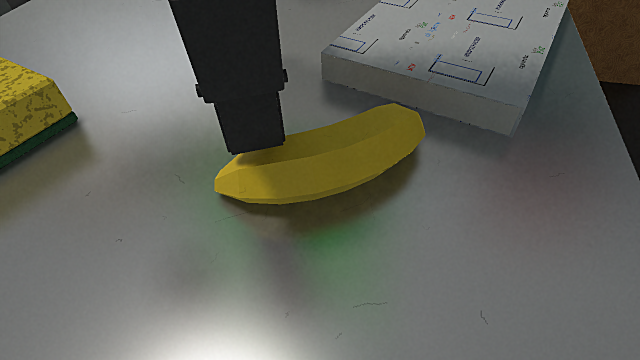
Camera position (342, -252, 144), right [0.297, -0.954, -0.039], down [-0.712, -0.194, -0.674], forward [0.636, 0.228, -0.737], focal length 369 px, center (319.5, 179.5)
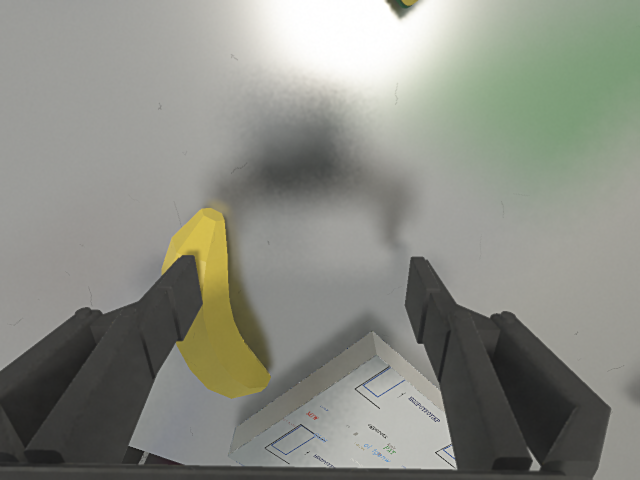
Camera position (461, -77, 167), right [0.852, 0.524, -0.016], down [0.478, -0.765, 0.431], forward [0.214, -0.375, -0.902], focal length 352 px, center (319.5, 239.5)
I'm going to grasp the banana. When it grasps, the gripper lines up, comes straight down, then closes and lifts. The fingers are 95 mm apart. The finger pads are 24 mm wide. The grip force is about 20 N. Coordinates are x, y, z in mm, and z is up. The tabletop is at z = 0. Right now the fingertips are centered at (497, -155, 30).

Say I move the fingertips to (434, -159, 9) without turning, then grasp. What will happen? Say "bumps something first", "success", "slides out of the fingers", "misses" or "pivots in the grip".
slides out of the fingers

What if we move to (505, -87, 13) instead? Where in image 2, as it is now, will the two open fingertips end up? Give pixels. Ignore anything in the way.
(291, 153) and (511, 154)

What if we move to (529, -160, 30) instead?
(256, 317) and (454, 319)

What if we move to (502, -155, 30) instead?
(209, 285) and (415, 286)

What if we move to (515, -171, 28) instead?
(221, 316) and (414, 318)

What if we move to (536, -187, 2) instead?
(253, 323) and (415, 324)
